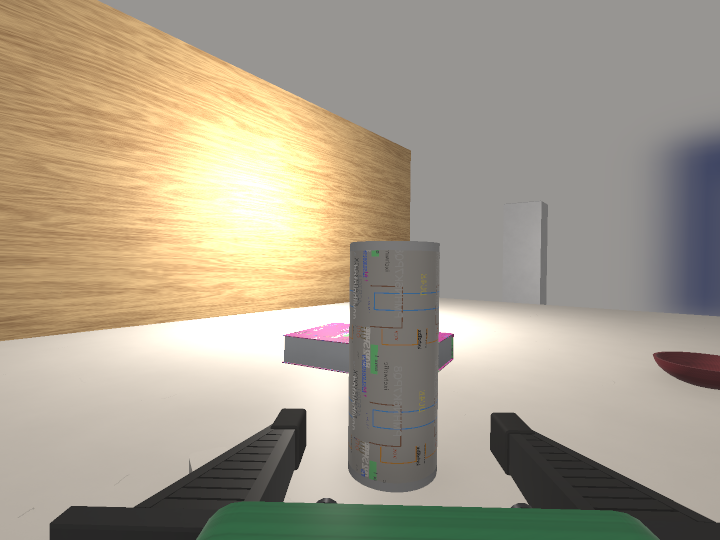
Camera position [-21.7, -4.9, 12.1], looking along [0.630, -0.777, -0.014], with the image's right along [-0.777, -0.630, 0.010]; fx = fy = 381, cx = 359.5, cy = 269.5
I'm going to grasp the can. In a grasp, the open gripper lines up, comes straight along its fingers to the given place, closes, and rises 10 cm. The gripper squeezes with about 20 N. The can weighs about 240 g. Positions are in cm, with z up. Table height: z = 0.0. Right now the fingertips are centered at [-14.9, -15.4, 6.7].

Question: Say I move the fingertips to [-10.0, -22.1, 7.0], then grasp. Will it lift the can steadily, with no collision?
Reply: No.
